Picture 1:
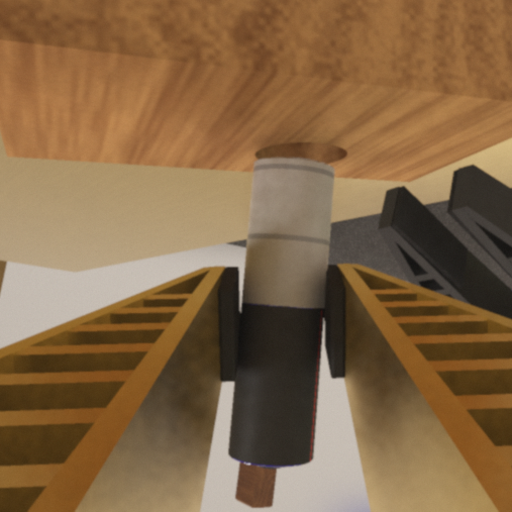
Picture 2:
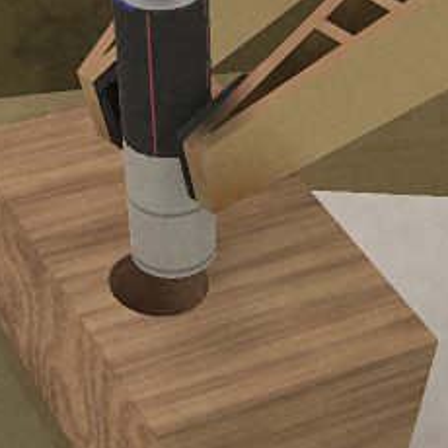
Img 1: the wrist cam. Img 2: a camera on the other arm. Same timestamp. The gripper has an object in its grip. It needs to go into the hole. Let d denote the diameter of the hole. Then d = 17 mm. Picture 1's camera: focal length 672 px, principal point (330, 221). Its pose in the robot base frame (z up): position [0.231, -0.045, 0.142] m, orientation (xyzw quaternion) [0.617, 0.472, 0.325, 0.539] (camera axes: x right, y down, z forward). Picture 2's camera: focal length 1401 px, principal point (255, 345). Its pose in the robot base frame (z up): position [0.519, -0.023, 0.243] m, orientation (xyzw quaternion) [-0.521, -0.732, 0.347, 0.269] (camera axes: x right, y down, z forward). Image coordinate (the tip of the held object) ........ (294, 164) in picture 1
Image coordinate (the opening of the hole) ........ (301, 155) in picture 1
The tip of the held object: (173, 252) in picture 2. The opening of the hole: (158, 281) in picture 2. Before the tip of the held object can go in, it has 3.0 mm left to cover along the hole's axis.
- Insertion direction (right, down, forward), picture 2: [-0.10, 0.70, 0.71]
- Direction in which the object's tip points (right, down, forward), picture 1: [0.07, -0.99, 0.12]
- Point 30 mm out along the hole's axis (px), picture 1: (304, 319)
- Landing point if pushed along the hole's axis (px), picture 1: (294, 148)
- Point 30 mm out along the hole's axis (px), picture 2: (169, 139)
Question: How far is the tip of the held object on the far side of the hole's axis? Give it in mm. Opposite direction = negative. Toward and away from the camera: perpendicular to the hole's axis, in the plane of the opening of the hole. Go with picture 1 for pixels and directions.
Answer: -4.7
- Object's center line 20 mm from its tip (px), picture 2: (168, 156)
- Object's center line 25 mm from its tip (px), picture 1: (282, 307)
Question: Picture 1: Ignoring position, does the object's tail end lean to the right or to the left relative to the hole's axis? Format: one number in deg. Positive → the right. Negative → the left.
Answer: -6
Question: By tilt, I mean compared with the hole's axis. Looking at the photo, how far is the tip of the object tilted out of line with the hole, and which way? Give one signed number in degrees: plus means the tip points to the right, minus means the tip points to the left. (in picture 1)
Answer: 6°
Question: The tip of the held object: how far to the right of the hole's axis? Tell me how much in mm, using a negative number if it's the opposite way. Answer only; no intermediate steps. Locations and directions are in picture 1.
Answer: -1.2
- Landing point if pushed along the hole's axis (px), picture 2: (172, 265)
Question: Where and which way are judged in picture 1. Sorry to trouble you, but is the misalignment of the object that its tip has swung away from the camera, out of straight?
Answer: No
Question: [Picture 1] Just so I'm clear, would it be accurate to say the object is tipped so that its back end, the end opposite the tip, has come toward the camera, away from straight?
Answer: No
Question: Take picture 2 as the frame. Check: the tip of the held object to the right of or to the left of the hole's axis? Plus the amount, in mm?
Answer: 2.2 mm right
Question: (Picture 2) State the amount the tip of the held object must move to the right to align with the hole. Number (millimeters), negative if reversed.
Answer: -2.2
